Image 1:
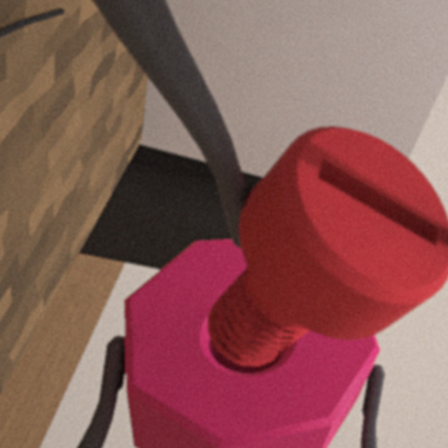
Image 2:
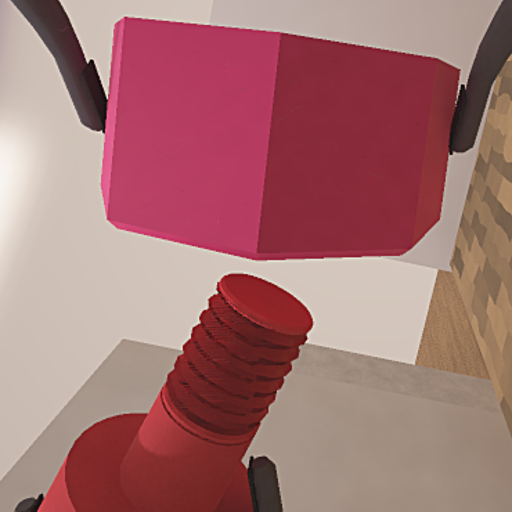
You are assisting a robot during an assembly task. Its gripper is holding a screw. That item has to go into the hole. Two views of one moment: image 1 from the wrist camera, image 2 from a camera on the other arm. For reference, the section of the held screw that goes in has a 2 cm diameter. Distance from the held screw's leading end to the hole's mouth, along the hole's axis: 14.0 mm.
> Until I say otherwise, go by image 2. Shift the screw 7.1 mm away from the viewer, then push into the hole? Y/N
No. Swing the screw's back end 22° to the right, pivoting on its leading end. Then make that move, and slide it straight in.
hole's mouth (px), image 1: x=250, y=334
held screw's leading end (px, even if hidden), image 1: x=246, y=328
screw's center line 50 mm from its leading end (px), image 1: x=362, y=222
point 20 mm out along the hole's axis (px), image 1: x=257, y=290
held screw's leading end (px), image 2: x=269, y=298
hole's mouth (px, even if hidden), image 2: x=279, y=216
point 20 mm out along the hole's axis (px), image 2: x=268, y=313
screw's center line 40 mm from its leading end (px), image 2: x=167, y=488
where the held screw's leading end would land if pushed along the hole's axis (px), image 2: x=277, y=225
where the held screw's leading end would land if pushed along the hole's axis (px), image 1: x=242, y=358
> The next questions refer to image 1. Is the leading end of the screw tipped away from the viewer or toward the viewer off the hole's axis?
away
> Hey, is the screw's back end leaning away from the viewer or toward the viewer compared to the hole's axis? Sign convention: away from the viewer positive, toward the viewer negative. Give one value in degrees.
-5
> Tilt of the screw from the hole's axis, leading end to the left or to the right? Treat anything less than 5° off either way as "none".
left
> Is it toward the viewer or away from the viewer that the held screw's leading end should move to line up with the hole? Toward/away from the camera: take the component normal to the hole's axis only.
away
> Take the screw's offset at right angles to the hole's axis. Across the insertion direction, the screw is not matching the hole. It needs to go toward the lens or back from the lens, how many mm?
Back from the lens, 7.1 mm.
